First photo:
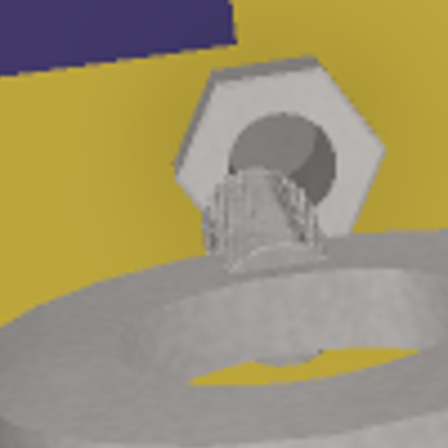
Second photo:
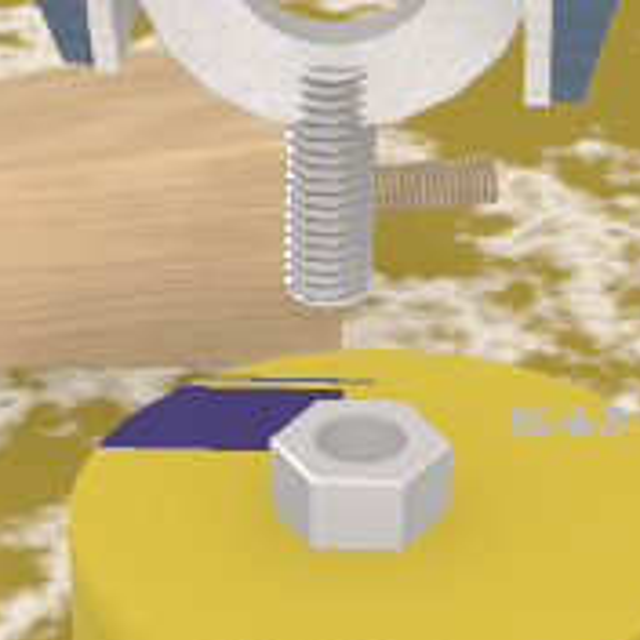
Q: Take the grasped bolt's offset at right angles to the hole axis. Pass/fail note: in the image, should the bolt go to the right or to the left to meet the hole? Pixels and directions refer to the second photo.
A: To the right
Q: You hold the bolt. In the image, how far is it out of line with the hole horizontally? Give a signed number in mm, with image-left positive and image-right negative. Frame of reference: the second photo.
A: +3.3 mm
